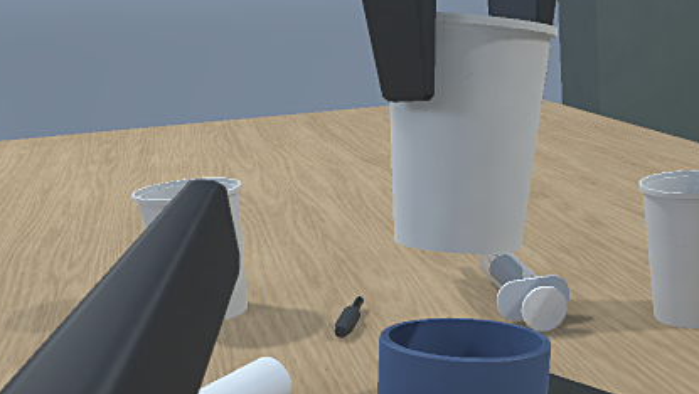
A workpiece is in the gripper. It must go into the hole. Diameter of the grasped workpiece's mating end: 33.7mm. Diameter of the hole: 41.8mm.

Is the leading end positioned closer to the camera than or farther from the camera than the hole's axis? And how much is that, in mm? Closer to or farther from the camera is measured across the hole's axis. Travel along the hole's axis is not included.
1.4 mm farther
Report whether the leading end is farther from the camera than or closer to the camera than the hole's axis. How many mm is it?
1.4 mm farther
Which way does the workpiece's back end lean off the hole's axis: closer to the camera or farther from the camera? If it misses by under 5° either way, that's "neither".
neither
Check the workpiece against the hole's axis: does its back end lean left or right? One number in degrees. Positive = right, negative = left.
0
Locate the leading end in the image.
(458, 243)
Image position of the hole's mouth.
(466, 337)
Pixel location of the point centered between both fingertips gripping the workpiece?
(467, 105)
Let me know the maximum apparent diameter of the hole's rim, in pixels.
154
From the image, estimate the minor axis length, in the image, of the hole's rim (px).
38
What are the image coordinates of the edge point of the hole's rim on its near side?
(465, 357)
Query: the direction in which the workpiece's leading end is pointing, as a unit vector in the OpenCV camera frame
[-0.08, 0.98, 0.21]
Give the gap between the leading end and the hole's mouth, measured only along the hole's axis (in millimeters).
25.5
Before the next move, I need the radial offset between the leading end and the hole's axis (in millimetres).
3.8
